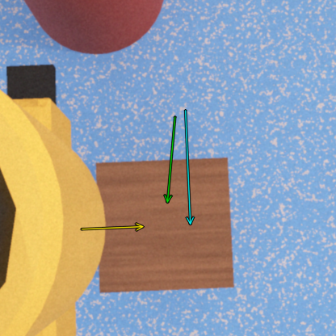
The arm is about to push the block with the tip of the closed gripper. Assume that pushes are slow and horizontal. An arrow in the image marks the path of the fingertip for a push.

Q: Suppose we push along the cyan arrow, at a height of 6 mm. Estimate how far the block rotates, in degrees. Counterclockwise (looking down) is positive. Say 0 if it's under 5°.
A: -26
